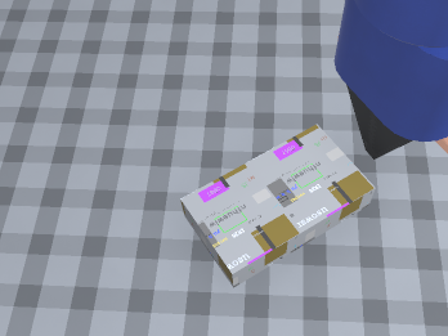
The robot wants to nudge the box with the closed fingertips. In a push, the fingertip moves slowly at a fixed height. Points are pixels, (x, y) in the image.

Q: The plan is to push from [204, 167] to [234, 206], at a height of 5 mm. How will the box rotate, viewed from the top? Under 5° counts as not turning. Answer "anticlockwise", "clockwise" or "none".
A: anticlockwise
